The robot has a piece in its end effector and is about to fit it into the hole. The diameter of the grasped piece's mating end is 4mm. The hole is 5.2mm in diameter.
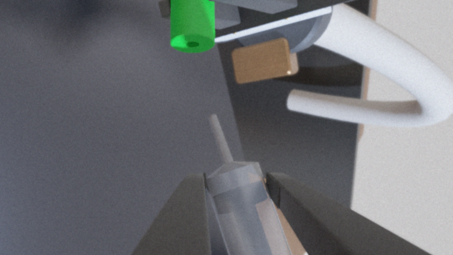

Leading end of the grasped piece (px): (211, 115)
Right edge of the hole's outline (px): (199, 44)
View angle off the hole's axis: 66°
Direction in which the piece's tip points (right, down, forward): [-0.31, -0.93, 0.21]
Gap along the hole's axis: 29 mm
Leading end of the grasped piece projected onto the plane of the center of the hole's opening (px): (210, 41)

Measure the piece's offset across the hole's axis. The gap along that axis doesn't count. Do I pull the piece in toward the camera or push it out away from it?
Push it out away from the camera, 2 mm.

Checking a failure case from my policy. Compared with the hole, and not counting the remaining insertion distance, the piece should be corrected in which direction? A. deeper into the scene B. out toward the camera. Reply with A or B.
A

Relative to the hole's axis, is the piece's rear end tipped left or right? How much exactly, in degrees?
18° right

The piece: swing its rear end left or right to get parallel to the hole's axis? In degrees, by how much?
18° left
